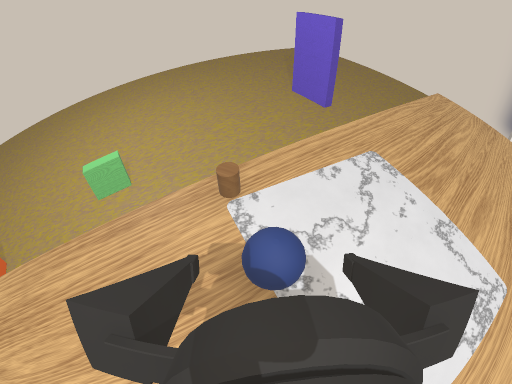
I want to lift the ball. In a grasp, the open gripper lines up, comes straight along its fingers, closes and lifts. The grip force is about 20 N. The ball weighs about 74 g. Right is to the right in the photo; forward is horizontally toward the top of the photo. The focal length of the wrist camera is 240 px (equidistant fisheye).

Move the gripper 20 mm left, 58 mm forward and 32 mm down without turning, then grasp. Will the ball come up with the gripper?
No

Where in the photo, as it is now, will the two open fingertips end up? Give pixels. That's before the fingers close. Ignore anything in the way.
(193, 226) and (301, 226)

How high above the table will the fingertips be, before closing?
50 mm

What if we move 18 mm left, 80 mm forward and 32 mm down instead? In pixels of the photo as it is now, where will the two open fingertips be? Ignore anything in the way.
(199, 208) and (300, 208)

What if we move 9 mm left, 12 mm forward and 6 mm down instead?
(191, 254) and (326, 254)

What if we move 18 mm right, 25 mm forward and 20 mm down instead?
(228, 249) and (349, 246)

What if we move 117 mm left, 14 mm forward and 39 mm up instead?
(59, 210) and (172, 215)
